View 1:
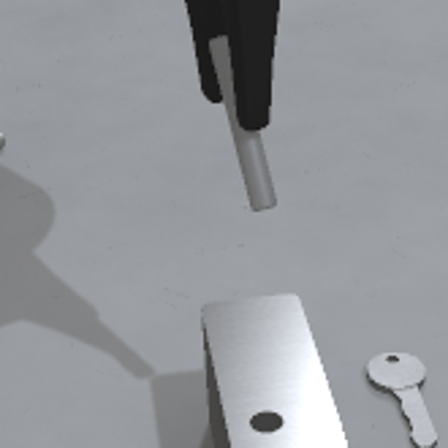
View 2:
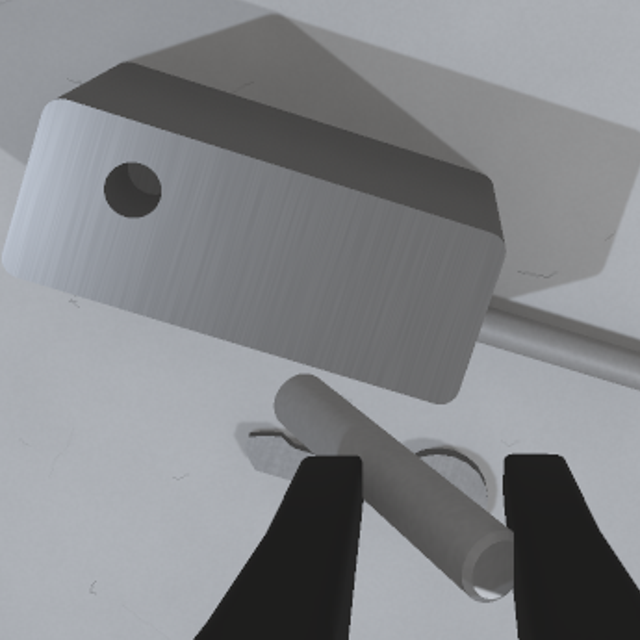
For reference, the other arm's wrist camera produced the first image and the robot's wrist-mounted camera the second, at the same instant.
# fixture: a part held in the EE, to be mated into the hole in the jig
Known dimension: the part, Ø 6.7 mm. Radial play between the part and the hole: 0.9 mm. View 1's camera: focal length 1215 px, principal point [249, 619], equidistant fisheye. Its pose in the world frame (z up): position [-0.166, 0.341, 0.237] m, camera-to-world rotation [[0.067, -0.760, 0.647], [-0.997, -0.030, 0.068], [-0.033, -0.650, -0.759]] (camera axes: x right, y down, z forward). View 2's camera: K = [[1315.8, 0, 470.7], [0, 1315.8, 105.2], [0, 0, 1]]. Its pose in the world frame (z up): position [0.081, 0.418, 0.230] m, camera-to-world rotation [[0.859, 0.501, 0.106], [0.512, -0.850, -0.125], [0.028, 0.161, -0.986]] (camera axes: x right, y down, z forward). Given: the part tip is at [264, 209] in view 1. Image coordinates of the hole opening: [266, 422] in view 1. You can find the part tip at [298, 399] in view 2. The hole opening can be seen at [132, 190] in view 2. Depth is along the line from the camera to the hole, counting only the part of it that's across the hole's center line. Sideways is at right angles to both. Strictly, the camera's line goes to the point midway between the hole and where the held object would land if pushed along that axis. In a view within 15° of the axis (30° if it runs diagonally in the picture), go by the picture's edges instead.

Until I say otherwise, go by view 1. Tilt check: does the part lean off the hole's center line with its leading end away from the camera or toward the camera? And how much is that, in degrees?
26.4 degrees toward
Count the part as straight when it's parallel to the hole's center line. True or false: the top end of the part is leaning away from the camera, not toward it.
True
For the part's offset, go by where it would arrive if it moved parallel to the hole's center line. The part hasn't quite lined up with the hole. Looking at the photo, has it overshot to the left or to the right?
It has overshot to the right.
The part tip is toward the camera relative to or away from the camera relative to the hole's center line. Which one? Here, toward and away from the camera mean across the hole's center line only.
away
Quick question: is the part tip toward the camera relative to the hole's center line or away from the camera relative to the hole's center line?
away
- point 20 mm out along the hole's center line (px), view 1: [264, 358]
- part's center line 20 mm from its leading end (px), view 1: [245, 131]
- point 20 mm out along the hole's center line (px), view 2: [98, 224]
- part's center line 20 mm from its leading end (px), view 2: [374, 464]
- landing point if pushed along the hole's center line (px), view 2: [327, 289]
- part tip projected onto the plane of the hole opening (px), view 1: [268, 345]
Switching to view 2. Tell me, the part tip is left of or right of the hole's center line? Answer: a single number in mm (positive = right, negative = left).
32.0
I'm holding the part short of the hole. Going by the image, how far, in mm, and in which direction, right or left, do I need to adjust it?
32.0 mm, left
